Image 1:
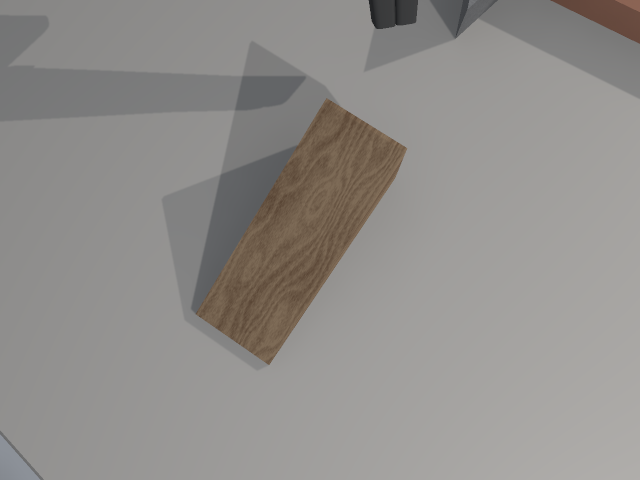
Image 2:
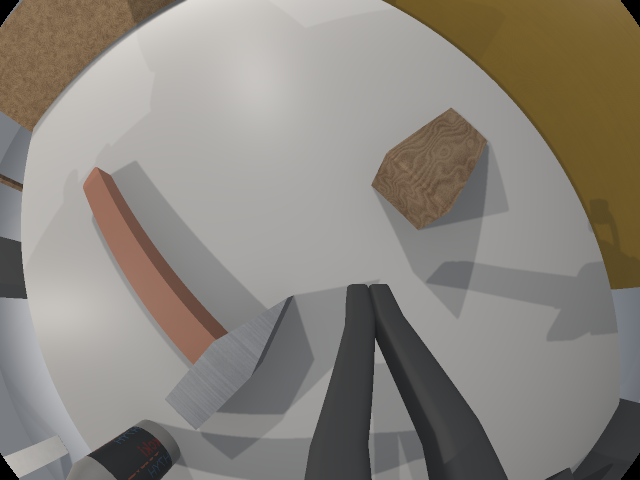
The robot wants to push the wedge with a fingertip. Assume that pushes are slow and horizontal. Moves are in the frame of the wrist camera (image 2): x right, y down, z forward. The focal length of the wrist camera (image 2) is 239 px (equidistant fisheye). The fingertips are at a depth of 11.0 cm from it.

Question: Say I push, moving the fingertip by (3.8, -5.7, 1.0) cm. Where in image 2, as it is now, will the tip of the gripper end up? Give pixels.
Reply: (429, 184)

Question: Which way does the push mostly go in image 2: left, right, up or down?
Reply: up

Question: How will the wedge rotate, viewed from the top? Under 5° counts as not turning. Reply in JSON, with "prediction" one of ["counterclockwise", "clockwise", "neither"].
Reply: {"prediction": "neither"}
